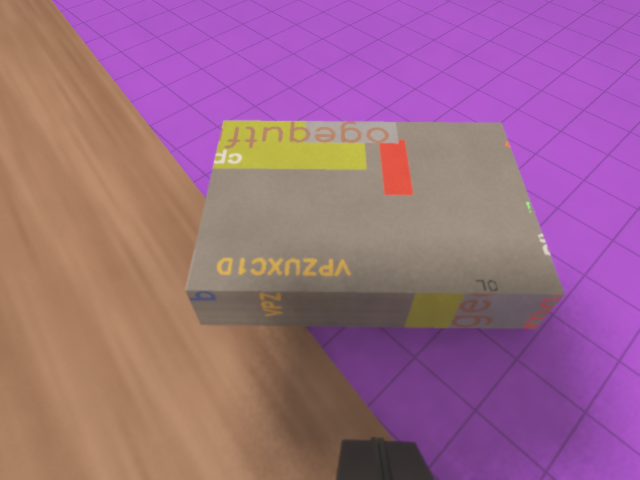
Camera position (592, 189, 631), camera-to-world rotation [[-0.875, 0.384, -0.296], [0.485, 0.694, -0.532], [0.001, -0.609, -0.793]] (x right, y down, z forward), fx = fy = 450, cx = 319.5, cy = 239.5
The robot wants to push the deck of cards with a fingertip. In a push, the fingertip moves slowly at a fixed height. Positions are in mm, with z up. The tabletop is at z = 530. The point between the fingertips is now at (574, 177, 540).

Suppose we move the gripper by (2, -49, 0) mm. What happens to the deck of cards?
It slides, and turns clockwise by about 15° (seen from above).
